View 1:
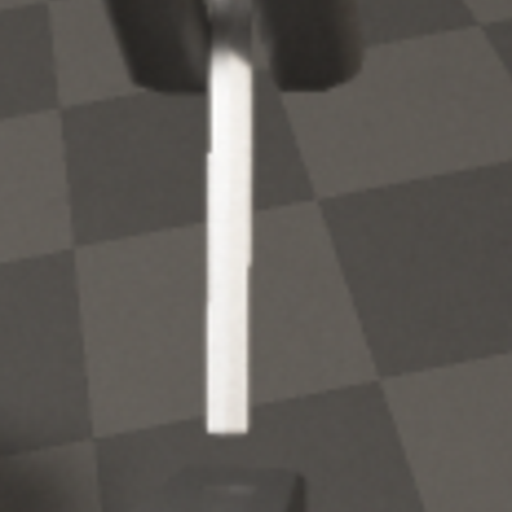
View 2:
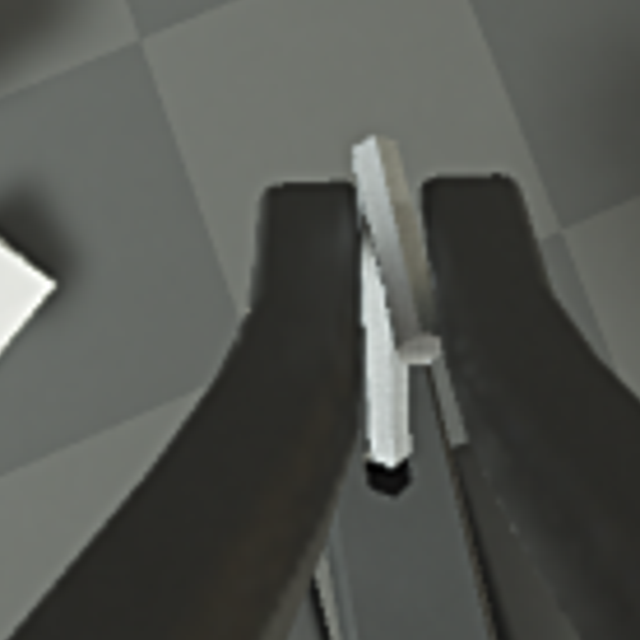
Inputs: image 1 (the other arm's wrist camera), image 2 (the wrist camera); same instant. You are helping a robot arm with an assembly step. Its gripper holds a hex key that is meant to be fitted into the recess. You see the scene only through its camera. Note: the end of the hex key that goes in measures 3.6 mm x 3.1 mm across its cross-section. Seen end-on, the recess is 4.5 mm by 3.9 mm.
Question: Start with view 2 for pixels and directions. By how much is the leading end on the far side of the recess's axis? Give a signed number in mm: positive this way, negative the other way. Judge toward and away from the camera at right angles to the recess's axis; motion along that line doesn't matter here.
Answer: -0.3
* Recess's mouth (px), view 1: (227, 488)
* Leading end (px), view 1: (227, 433)
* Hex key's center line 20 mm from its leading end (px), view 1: (230, 180)
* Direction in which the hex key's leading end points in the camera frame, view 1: [-0.02, 0.98, -0.21]
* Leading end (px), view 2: (389, 446)
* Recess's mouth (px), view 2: (389, 468)
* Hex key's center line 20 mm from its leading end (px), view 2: (384, 312)
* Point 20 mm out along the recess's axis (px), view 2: (386, 338)
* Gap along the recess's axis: 4.2 mm
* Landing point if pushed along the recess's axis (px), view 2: (390, 471)
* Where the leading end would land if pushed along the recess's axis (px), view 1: (226, 489)
